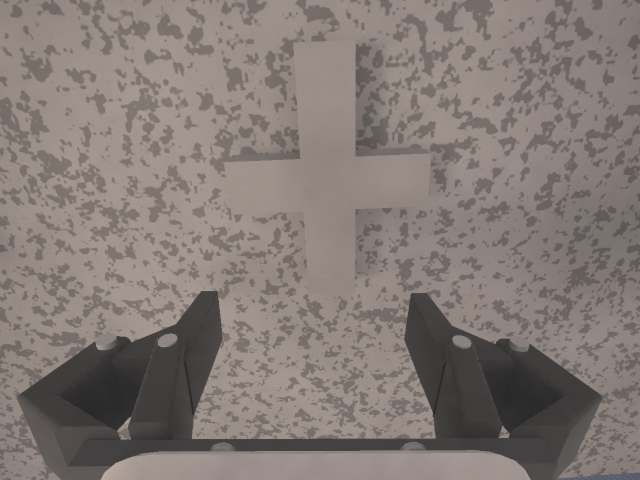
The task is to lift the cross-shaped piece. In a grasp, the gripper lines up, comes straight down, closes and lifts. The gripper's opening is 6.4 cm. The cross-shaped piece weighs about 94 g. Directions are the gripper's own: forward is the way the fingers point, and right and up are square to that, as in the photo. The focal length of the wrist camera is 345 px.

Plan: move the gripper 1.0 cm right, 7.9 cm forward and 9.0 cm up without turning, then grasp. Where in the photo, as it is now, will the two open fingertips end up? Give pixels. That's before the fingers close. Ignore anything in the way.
(267, 43) and (409, 47)

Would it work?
Yes
